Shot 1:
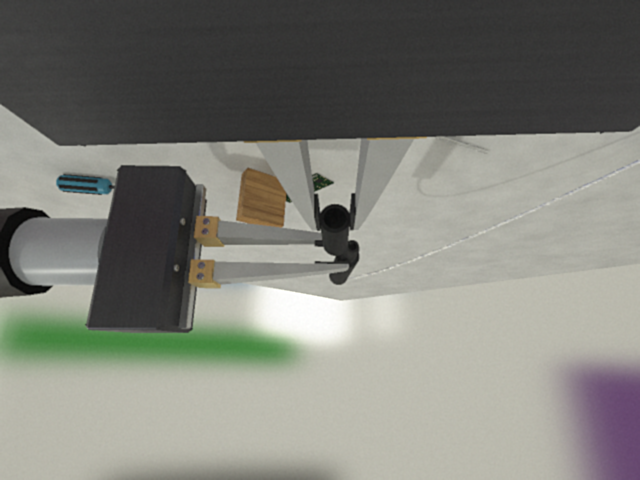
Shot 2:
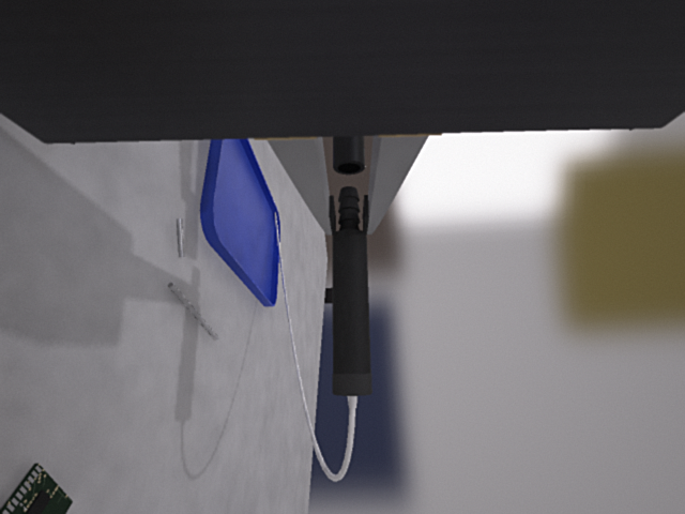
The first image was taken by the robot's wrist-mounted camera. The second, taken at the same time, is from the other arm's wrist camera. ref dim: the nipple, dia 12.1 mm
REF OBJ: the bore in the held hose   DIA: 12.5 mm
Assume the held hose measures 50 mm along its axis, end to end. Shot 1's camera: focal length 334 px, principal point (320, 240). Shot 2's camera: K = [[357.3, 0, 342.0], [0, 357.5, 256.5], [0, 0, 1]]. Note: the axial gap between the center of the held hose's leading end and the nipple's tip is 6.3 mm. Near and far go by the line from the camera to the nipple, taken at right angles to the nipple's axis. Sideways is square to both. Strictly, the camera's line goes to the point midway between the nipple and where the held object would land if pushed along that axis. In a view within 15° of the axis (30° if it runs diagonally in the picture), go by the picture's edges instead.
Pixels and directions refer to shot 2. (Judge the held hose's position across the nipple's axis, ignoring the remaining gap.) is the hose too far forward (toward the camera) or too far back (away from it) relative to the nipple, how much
too far forward, 13 mm

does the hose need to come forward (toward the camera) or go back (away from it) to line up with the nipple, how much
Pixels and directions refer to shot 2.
back, 13 mm

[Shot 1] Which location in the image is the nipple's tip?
(352, 246)

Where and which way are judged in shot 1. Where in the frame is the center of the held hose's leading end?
(335, 244)

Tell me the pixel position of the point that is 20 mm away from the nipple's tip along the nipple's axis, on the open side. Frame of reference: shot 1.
(356, 237)

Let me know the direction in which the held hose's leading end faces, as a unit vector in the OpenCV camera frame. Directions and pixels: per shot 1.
[0.05, 0.30, 0.95]

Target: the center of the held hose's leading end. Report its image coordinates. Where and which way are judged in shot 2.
(349, 168)

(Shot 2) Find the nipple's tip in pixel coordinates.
(348, 190)

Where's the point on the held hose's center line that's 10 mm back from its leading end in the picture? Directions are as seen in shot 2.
(348, 151)

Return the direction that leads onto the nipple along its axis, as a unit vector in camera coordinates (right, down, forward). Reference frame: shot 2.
[0.01, 0.96, -0.28]

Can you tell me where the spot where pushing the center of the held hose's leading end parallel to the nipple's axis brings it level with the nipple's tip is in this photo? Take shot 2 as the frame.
(349, 179)

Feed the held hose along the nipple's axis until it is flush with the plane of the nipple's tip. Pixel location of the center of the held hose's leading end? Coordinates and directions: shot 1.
(334, 246)

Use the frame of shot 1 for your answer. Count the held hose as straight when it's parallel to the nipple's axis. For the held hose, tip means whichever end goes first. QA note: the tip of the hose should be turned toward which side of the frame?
Left

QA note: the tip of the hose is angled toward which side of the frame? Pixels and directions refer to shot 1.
Right
